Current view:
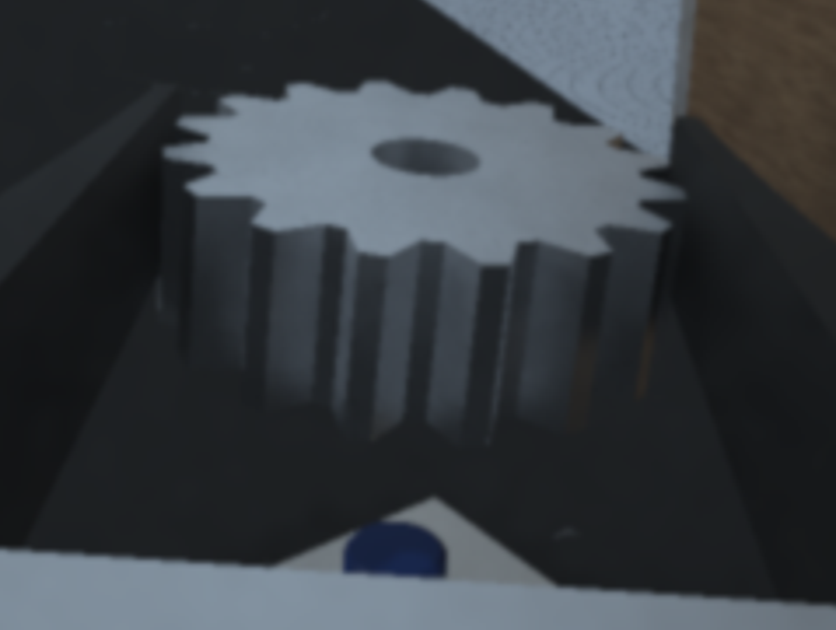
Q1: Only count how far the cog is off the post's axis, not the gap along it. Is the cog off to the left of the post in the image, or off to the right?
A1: It's off to the right.

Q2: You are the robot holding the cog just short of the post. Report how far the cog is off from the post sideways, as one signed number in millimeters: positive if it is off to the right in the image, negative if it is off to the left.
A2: +0.9 mm

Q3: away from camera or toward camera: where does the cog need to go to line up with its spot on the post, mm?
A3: toward camera, 11.6 mm

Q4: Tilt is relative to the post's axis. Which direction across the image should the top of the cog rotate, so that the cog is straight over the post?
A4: Left
